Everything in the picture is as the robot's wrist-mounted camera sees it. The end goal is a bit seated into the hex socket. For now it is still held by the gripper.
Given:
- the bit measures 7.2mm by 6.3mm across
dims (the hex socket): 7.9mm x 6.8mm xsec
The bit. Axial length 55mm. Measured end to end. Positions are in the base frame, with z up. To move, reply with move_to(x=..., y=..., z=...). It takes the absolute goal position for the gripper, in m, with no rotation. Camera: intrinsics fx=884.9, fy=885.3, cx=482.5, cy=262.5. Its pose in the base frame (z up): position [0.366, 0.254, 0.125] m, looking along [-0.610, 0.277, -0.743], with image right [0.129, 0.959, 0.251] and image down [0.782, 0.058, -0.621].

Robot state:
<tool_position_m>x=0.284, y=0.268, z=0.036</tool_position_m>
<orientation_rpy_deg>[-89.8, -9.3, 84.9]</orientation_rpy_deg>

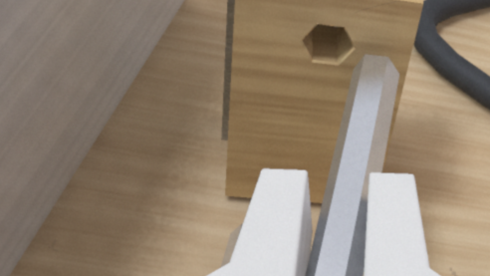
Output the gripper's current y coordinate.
0.268
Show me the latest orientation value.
[-89.8, -9.3, 84.9]
